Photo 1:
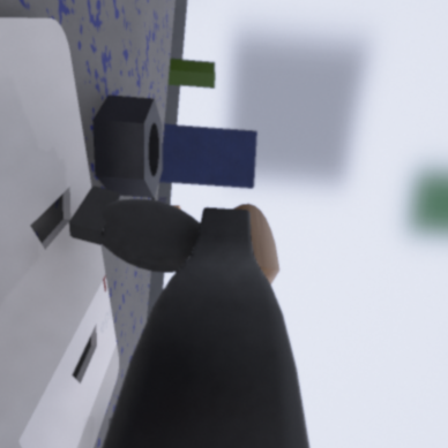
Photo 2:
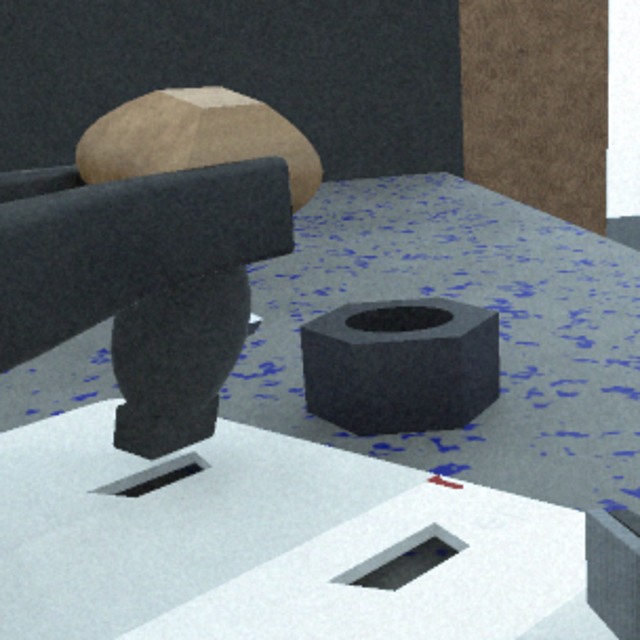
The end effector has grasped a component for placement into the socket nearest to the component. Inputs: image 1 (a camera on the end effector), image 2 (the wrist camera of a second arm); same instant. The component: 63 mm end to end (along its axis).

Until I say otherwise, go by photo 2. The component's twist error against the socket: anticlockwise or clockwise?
The twist error is anticlockwise.
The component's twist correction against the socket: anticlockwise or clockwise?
The twist correction is clockwise.
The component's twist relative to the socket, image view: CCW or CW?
CCW
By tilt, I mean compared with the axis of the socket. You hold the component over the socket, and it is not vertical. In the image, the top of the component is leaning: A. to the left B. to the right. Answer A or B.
B
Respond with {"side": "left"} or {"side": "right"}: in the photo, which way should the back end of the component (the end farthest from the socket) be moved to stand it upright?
{"side": "left"}
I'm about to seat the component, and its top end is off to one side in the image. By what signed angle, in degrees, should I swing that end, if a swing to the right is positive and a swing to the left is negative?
-12°
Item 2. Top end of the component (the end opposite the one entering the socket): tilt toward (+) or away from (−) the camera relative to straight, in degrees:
12°
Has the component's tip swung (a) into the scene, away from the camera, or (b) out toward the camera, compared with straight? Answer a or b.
a
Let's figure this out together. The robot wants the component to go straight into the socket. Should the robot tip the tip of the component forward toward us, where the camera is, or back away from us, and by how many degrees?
Forward toward us, 12 degrees.
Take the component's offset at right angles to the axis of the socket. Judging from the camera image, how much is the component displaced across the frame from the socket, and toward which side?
2.8 mm toward the right
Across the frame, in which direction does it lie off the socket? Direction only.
right
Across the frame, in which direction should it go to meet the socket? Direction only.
left
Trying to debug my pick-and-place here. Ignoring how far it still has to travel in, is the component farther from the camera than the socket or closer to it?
Farther
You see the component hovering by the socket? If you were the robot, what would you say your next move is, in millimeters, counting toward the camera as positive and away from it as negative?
+2.9 mm
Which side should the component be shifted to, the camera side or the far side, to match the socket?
The camera side, 2.9 mm.
